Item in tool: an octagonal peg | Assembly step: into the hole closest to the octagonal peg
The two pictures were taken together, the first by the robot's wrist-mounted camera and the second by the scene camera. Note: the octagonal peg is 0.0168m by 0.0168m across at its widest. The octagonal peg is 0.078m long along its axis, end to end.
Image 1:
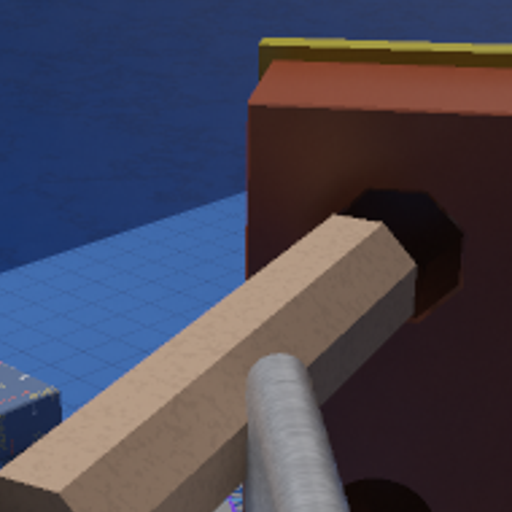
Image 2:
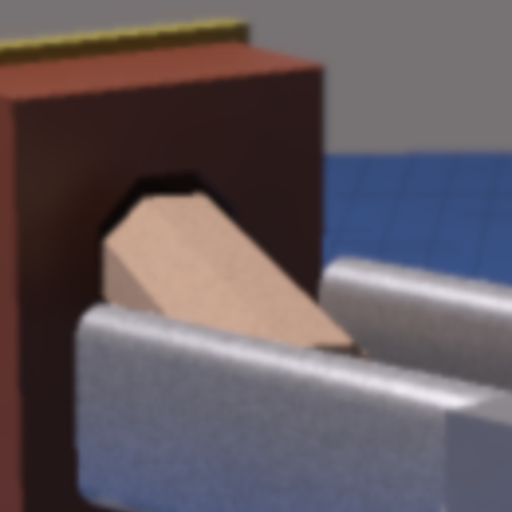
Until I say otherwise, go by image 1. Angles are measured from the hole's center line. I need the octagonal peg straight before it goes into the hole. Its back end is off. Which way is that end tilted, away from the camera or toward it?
Away from the camera.
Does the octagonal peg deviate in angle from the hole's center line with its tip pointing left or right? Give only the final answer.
right
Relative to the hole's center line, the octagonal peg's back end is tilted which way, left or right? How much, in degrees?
17° left
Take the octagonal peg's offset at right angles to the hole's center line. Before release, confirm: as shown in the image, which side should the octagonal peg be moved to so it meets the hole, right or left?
Right
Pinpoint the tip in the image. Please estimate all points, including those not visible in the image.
[355, 278]
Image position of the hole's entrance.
[393, 256]
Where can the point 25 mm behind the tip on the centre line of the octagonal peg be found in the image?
[274, 348]
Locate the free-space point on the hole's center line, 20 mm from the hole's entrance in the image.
[381, 312]
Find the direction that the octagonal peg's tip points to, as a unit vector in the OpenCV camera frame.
[0.50, -0.40, 0.77]
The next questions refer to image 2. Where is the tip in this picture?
[174, 265]
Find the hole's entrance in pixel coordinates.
[169, 250]
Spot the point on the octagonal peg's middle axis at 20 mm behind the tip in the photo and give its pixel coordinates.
[206, 301]
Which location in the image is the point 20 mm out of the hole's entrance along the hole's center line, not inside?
[246, 279]
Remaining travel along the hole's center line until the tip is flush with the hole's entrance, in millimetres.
9.9 mm
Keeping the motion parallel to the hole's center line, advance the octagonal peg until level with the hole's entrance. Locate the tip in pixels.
[137, 251]
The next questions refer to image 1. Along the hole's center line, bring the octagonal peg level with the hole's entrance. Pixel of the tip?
[362, 252]
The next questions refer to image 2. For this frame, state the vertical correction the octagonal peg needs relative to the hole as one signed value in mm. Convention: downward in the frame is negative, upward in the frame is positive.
+1.5 mm
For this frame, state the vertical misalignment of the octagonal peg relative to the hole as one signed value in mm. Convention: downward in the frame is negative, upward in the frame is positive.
-1.5 mm
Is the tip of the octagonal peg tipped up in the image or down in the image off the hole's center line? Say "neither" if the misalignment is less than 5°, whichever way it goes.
up
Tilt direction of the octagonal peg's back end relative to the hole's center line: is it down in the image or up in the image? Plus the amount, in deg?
7° down
